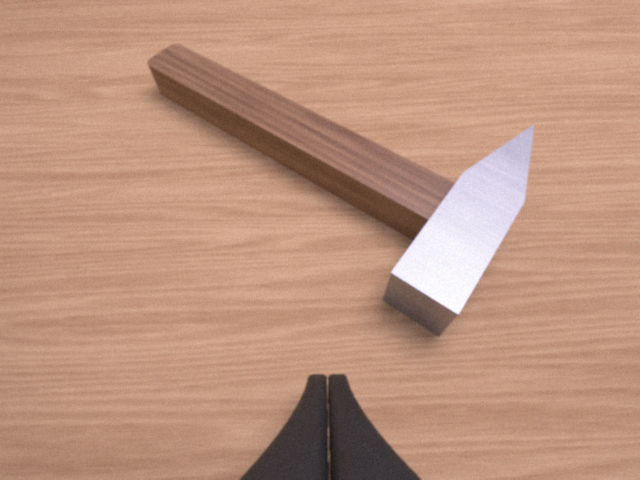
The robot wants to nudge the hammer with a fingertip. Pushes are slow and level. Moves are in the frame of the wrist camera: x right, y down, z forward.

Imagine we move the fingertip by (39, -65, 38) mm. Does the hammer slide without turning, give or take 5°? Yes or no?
No

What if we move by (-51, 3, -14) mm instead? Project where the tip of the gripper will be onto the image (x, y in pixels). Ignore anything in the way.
(151, 407)

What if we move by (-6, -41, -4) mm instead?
(308, 252)
